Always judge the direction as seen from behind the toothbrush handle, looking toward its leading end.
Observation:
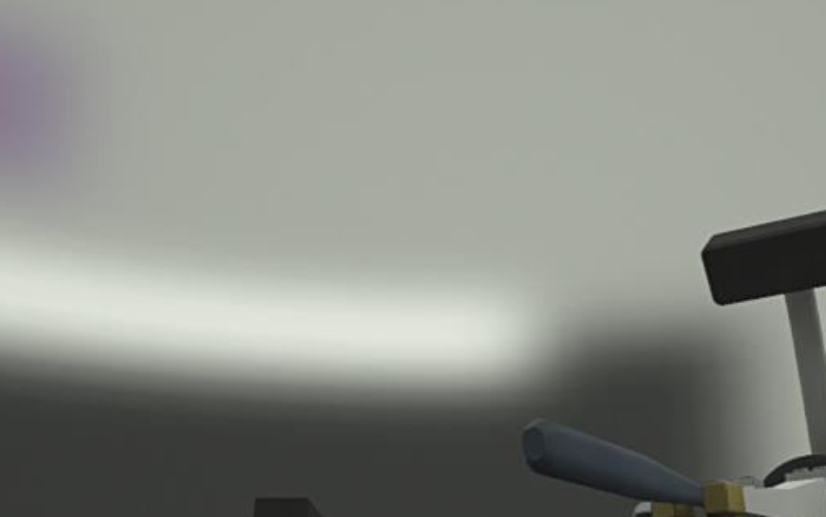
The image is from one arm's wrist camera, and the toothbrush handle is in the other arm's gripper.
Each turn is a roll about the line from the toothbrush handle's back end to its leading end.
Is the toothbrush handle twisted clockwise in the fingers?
yes
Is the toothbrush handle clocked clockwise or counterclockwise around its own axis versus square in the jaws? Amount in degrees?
clockwise, 4°
